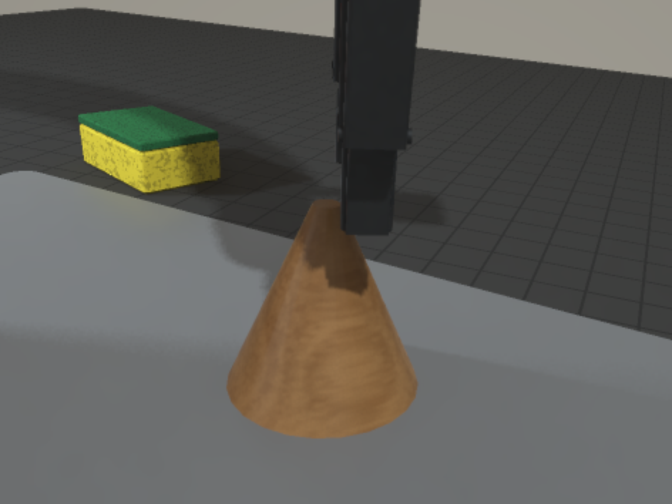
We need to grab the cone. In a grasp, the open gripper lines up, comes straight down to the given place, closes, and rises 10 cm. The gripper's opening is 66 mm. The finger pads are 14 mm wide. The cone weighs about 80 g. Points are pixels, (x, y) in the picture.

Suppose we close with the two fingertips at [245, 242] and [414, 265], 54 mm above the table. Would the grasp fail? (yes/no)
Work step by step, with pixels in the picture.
Way in: clear.
The fingers overlap it by 21 mm from their tips.
Width at the pads: 28 mm
Once gripped, the pads press on it about 25° from head-on.
Weight: about 80 g
Center of mass: [324, 333], 4 mm horizontally from the middle of where it's gripped
The pads can hold that.
Answer: no
